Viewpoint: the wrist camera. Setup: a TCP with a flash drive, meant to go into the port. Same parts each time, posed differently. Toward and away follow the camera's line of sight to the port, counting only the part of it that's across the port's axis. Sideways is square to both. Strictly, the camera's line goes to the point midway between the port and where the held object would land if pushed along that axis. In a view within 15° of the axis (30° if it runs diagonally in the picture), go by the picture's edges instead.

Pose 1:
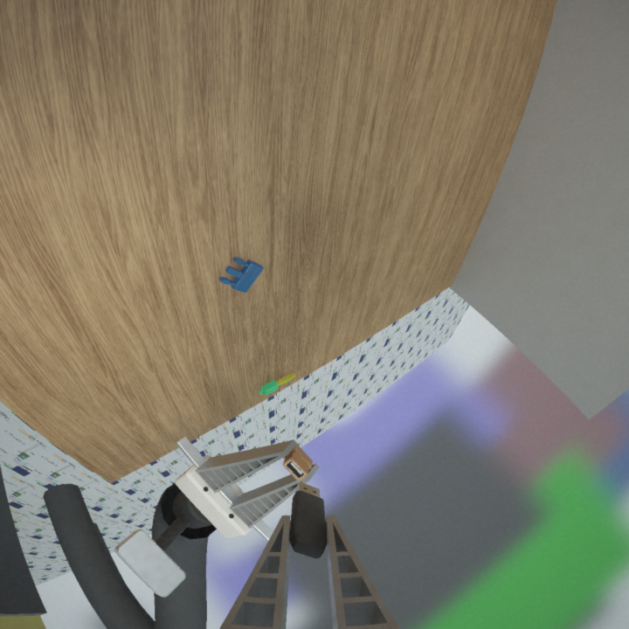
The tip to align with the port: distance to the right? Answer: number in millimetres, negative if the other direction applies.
-9.6
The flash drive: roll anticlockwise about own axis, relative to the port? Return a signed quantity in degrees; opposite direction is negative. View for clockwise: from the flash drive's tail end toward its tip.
24
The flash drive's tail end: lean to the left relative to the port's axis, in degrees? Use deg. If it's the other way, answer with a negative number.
-5
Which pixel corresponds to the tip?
(308, 488)

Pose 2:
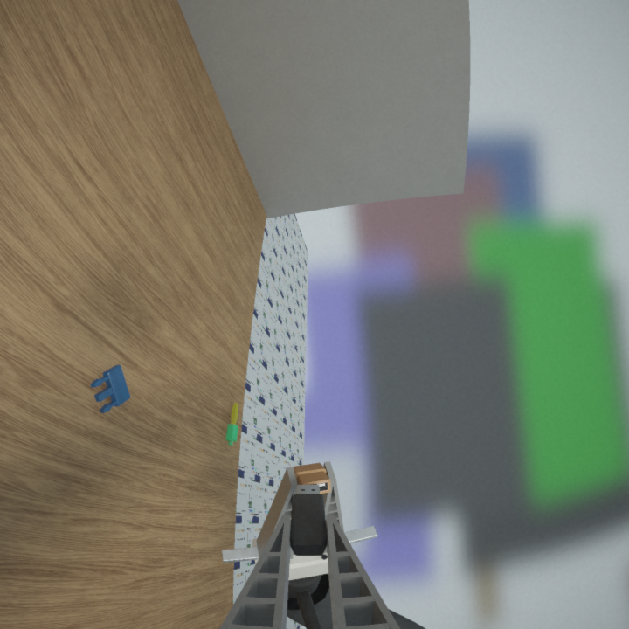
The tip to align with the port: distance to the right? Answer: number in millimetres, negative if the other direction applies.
4.2
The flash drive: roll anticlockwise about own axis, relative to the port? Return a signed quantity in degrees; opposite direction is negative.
-3
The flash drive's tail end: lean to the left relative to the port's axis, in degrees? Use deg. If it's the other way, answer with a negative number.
14
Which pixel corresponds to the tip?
(308, 488)

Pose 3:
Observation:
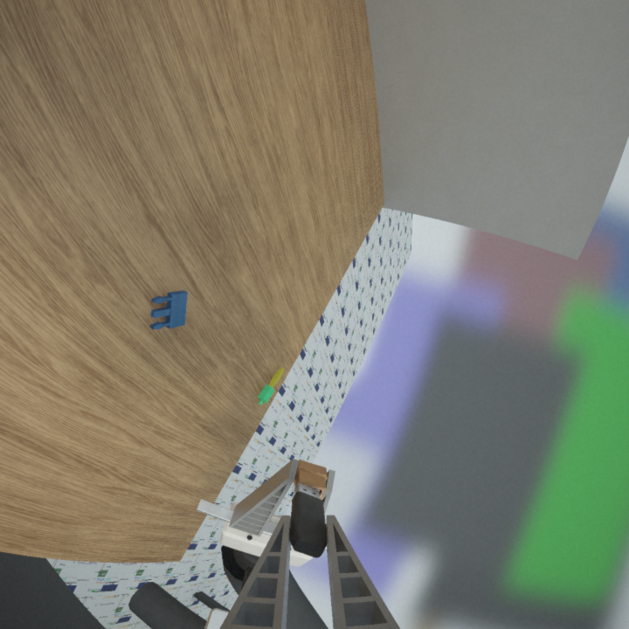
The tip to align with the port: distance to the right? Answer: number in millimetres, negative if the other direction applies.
1.4
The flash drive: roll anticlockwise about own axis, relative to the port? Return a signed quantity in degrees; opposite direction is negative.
-7
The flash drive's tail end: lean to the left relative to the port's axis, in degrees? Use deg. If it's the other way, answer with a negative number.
0
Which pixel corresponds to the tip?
(307, 490)
